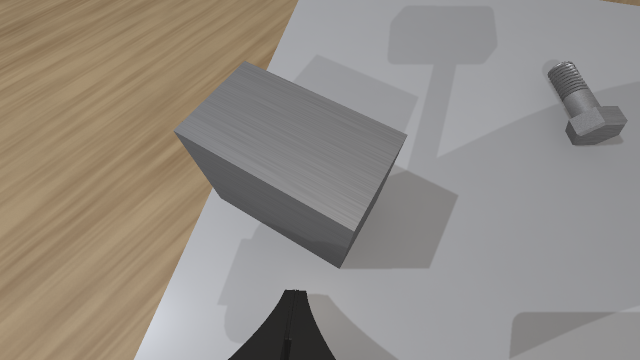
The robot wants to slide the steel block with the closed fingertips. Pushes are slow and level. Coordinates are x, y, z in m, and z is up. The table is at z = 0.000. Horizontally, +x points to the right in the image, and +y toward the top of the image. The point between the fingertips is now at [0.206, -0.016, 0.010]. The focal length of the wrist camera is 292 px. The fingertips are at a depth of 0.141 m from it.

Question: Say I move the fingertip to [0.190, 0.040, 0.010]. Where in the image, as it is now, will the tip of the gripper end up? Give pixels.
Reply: [271, 195]

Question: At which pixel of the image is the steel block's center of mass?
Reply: [295, 172]

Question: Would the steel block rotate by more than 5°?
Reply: Yes.

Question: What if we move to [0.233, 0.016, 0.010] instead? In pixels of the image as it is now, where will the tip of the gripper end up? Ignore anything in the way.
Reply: [347, 236]
